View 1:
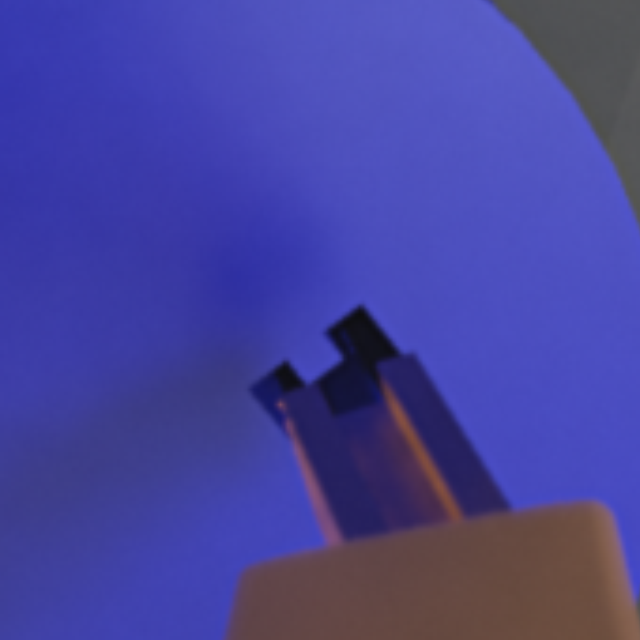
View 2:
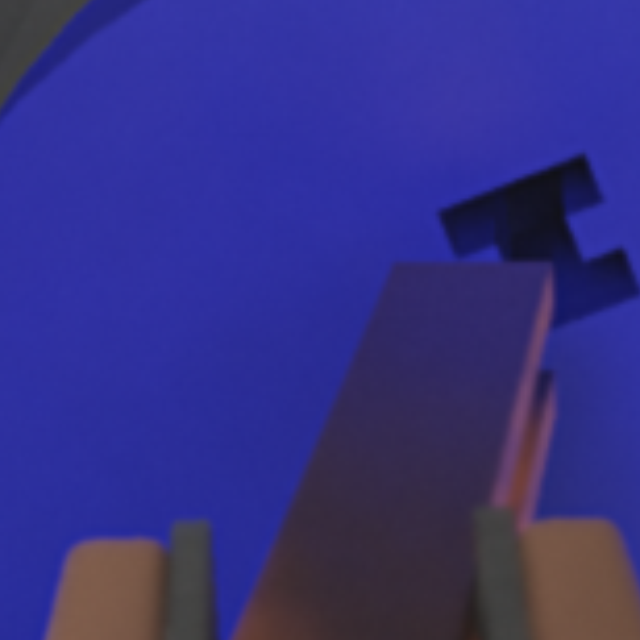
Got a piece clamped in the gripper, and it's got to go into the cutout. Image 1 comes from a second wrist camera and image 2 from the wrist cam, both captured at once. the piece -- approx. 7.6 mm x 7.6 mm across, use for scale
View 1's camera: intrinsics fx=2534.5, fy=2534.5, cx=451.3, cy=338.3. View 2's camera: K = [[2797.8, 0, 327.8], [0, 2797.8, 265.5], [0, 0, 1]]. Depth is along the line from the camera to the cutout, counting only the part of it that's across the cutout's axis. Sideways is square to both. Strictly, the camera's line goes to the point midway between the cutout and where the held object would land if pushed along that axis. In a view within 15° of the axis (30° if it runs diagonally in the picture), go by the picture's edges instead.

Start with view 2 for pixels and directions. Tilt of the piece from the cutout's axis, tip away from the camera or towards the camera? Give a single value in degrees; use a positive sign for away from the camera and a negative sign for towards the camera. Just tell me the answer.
-1
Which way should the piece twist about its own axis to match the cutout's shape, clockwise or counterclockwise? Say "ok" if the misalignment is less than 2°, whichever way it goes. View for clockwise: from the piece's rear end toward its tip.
Counterclockwise
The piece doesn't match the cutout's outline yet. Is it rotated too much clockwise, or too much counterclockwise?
It's rotated too much clockwise.
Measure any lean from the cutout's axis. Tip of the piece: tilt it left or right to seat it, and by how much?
Left by 7°
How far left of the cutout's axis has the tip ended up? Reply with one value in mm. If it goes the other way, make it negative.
4
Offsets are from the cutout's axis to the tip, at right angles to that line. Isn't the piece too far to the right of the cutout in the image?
No
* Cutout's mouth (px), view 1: [344, 395]
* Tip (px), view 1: [364, 435]
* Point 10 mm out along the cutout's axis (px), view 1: [385, 472]
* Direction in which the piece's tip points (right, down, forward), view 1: [-0.21, -0.31, 0.93]
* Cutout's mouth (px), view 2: [539, 253]
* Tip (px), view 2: [475, 336]
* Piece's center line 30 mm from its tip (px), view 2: [395, 592]
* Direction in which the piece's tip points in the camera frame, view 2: [0.15, -0.30, 0.94]
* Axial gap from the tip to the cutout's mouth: 12 mm
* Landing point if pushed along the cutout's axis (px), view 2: [472, 268]
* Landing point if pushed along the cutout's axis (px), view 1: [317, 346]
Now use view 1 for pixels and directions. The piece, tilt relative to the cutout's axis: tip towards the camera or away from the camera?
Away
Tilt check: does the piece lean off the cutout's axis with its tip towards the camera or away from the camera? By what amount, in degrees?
Away, 7°
